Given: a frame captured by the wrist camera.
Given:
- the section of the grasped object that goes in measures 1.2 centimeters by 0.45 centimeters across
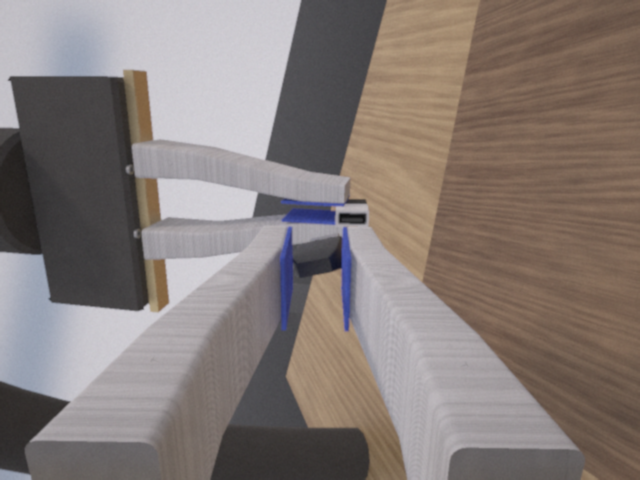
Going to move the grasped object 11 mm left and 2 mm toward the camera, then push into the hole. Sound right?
No. That move goes the wrong way. Tilt the grasped object's rear end 5.0° right, pivoting on its tip. Roll it 14.4° clockwise, as seen from its rear end. Move the grasped object 11 mm right and 2 mm toward the camera. Then push it straight in.

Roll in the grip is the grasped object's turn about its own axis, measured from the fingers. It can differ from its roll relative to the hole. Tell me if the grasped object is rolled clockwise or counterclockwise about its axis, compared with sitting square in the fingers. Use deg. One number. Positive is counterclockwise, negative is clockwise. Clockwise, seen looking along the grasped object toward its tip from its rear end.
14.2
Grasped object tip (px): (325, 240)
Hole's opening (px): (352, 218)
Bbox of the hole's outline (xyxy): [338, 212, 366, 224]
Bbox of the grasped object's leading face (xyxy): [310, 232, 341, 248]
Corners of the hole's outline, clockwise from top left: (338, 212), (366, 213), (365, 224), (338, 223)
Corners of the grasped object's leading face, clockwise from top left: (310, 238), (338, 232), (341, 243), (313, 248)
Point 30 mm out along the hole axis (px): (354, 238)
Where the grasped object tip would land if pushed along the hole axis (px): (327, 223)
